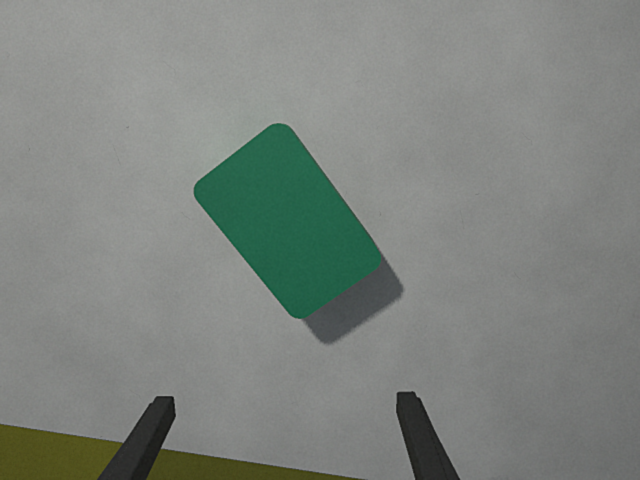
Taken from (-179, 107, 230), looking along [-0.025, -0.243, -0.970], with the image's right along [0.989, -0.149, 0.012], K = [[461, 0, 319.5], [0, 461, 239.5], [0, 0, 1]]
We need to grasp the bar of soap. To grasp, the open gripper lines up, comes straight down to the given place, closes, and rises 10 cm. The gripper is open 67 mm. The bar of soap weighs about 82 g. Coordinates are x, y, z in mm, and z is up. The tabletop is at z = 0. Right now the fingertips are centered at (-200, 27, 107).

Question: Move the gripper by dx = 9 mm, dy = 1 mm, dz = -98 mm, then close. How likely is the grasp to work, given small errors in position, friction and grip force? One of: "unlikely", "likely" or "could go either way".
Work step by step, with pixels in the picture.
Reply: Open fingertips: (249, 287) and (380, 284)
Their height above the table: 8 mm
Way in: clear.
The fingers overlap it by 16 mm from their tips.
They meet a corner or a slope.
That's too steep for friction to hold.
Answer: unlikely

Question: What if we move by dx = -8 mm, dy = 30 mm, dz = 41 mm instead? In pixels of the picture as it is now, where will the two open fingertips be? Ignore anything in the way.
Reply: (40, 403) and (374, 396)

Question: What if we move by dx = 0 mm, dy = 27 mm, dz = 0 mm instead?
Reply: (154, 326) and (386, 322)

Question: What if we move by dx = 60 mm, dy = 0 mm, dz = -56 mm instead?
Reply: (354, 306) and (514, 303)

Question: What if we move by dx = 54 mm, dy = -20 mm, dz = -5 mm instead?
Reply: (358, 428) and (567, 423)
